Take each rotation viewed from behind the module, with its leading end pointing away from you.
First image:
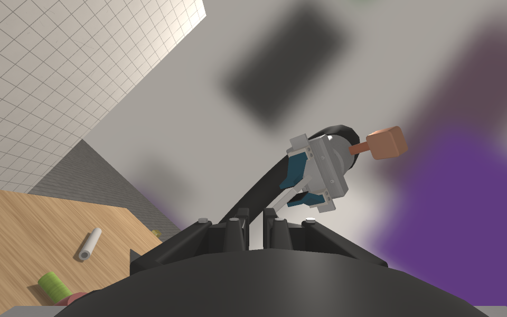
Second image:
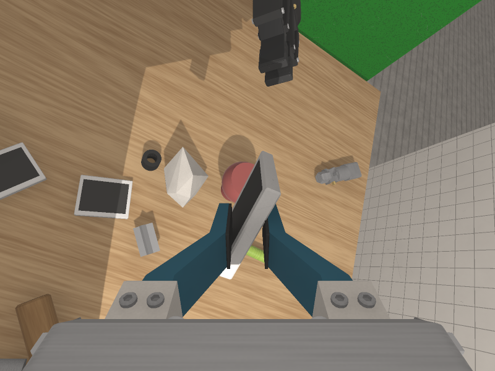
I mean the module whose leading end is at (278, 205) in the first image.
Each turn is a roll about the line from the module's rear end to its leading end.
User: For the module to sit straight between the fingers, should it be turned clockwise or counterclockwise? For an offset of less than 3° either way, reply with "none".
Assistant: counterclockwise
